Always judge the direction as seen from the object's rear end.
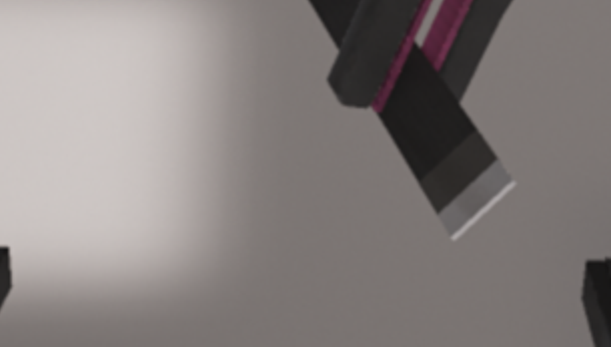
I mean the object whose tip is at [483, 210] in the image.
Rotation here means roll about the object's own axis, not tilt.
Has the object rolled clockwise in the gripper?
no
